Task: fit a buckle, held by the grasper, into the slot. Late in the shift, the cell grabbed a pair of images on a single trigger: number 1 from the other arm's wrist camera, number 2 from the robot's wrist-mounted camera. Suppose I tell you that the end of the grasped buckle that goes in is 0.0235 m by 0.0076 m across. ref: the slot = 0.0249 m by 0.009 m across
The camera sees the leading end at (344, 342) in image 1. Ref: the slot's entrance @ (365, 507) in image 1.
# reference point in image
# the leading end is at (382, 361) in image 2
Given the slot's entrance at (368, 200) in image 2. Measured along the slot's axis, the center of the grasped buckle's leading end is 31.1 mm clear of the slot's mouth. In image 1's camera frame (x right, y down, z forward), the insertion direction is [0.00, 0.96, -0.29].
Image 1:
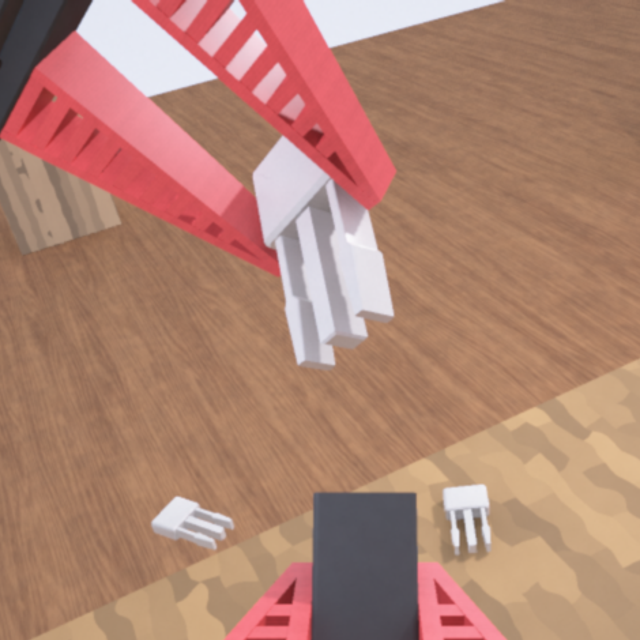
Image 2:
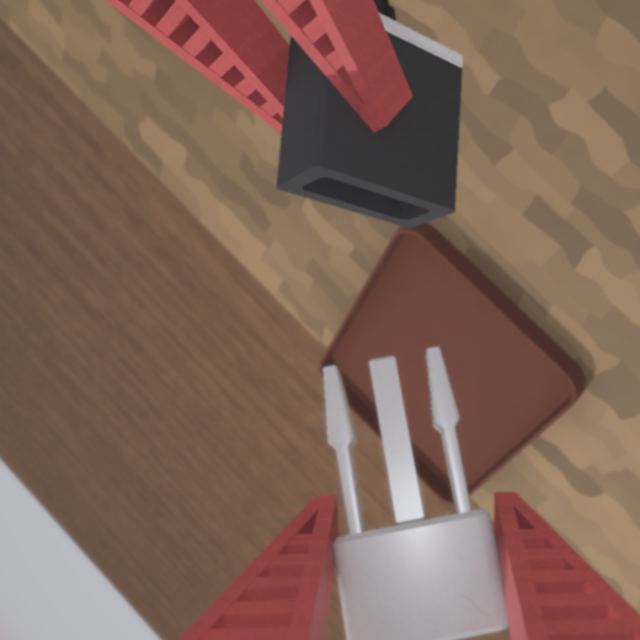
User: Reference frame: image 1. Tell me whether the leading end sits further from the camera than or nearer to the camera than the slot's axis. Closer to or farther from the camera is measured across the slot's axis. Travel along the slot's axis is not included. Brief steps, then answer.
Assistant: Image 1: leading end at (344, 342), slot at (365, 507)
Image 2: leading end at (382, 361), slot at (368, 200)
Let g be the gap along the axis, d the offset away from image 1's camera, and s the offset to the right in image 1
s ≈ -3.8 mm
In image 1 it looks 30.4 mm out along the axis: 0.99 g - 0.14 d = 30.4
In image 2 it looks 4.7 mm across the axis (right is positive): 0.85 d - 0.52 s = 4.7
Solving: g = 31.2 mm, d = 3.2 mm
Final answer: further

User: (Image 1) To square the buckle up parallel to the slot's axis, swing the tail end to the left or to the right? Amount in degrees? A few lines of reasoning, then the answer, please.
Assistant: Leading end at (344, 342)
30 mm back along its center line: (317, 213)
If it were straight, that would be at (345, 198)
The difference has a component of 29.3 px to the left
At about 5.03 px/mm, that's 29.3 / 5.03 = 5.8 mm
Its tail end leans asin(5.8 / 30) = 11° that way, so its leading end points to the right
Final answer: 11° right

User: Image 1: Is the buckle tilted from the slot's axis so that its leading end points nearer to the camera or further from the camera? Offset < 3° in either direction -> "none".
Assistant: nearer

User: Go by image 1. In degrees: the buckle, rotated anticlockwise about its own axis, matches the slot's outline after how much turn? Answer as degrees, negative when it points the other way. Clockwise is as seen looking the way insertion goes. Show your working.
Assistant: Across its leading end, its midline runs from (327, 338) to (360, 345)
Matched to the slot, that would run from (324, 345) to (364, 338)
So it's rolled about 38° anticlockwise
Final answer: -38
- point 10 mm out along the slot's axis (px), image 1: (365, 449)
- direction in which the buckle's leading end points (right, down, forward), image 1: [0.20, 0.89, -0.42]
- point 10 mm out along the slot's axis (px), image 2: (364, 250)
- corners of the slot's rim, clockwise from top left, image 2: (298, 188), (323, 175), (433, 210), (406, 220)
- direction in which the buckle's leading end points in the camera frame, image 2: [-0.19, -0.96, 0.22]
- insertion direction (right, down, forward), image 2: [0.05, -0.98, 0.17]
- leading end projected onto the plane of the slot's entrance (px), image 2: (393, 199)
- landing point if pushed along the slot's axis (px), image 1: (343, 509)

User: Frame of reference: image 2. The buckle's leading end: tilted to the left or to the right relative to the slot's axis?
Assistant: left

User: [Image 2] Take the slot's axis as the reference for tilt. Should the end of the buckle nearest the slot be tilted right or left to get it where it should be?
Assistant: right

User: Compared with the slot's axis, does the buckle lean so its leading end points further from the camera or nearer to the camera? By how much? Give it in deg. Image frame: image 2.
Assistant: 5° further

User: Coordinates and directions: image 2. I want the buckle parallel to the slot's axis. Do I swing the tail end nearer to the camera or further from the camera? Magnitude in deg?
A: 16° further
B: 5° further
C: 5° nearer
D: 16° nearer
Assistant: B

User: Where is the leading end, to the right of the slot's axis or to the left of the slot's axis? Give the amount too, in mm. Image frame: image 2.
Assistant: 4.8 mm right

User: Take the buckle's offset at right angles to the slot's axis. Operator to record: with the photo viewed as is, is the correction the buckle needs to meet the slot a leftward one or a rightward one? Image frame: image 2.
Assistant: Leftward
